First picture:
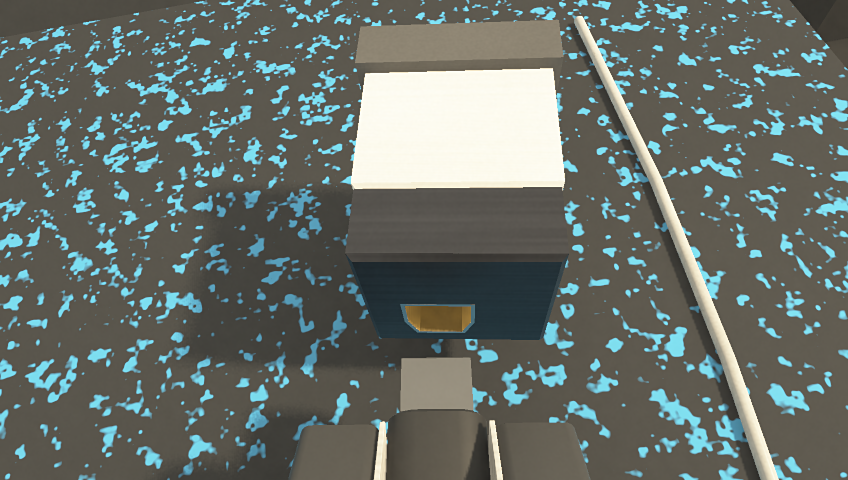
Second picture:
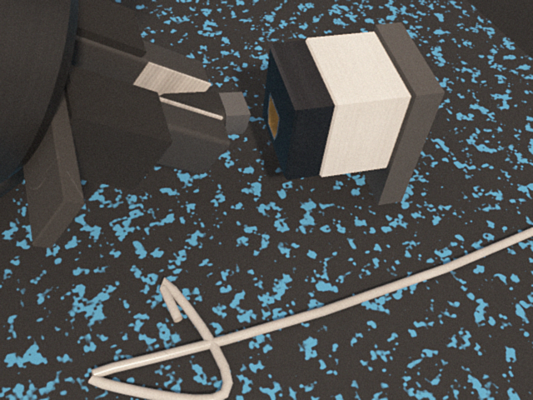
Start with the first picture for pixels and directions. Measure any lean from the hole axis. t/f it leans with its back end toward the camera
true
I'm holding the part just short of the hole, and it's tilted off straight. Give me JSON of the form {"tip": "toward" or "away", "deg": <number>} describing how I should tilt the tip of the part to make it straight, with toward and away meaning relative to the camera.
{"tip": "toward", "deg": 8}
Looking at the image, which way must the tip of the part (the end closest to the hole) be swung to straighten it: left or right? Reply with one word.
right
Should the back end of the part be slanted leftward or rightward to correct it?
It should be slanted leftward.
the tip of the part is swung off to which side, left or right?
left
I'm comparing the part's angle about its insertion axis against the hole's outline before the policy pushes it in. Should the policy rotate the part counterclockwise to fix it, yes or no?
Yes.
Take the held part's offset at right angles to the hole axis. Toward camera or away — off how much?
4.2 mm toward the camera.
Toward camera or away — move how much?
4.2 mm away from the camera.
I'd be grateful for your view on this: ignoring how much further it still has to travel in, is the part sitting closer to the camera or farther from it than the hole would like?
closer
